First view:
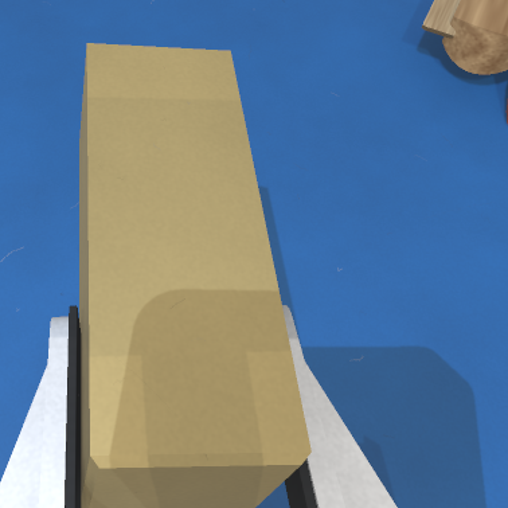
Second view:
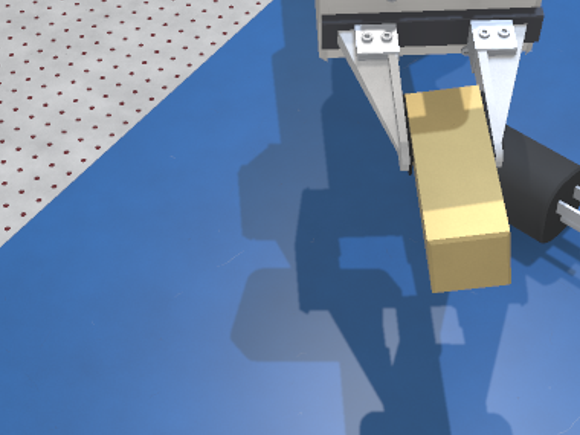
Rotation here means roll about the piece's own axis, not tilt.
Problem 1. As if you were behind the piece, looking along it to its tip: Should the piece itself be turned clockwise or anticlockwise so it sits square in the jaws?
anticlockwise
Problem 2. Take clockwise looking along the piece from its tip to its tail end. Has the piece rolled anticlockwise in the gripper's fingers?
yes
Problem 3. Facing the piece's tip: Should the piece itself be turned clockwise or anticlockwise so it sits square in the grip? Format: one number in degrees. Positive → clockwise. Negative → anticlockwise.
7
